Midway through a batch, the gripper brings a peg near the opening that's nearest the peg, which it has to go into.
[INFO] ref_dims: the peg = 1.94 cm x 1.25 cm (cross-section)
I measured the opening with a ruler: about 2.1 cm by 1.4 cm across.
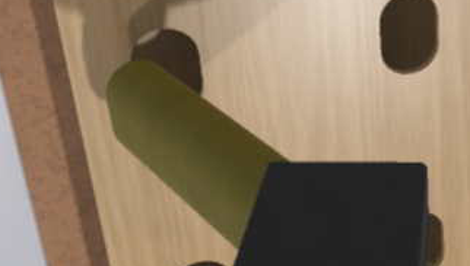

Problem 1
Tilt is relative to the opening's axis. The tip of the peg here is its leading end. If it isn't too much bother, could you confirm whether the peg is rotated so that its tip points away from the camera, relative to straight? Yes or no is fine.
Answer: Yes

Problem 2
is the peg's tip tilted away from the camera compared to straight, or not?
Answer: yes

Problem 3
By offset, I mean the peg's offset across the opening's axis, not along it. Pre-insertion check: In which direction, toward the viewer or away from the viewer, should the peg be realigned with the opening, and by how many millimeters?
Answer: Toward the viewer, 0.7 mm

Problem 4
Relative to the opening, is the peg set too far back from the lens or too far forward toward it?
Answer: Too far back from the lens, 0.7 mm.

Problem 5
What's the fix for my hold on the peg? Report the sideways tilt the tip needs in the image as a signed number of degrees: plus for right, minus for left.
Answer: 22°

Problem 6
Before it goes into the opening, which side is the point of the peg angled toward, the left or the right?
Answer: It's angled toward the left.

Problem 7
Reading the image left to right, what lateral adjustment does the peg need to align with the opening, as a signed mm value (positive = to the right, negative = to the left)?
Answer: +6.6 mm

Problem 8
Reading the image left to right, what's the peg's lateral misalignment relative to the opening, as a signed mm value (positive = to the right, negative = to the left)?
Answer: -6.6 mm

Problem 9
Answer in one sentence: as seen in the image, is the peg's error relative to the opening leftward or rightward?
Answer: Its error is leftward.
